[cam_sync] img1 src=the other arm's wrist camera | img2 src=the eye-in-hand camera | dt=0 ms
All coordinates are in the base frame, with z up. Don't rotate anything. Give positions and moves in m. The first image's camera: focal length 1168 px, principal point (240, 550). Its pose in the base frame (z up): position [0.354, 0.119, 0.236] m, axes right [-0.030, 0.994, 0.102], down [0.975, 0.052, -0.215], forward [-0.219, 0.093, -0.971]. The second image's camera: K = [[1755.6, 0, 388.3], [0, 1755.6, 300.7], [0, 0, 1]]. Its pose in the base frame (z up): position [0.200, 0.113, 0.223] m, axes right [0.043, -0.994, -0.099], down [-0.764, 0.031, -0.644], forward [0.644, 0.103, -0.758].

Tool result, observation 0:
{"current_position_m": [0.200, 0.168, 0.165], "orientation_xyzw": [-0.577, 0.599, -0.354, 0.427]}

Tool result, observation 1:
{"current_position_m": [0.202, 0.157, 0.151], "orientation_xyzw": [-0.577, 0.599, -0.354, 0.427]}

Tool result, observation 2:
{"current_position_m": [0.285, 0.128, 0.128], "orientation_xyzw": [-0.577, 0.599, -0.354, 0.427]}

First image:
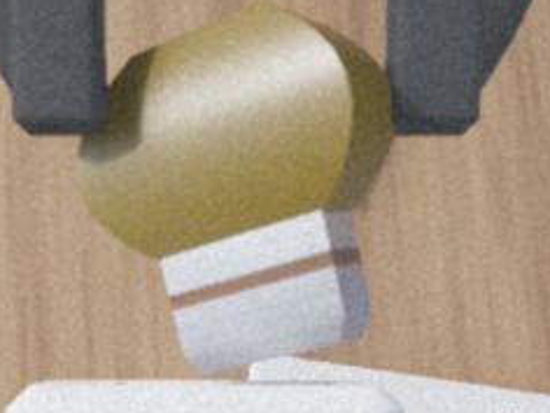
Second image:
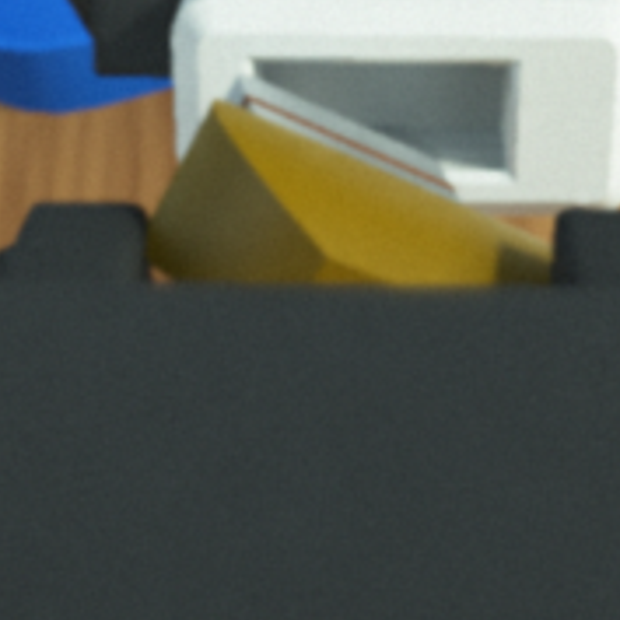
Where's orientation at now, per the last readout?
[-0.577, 0.599, -0.354, 0.427]
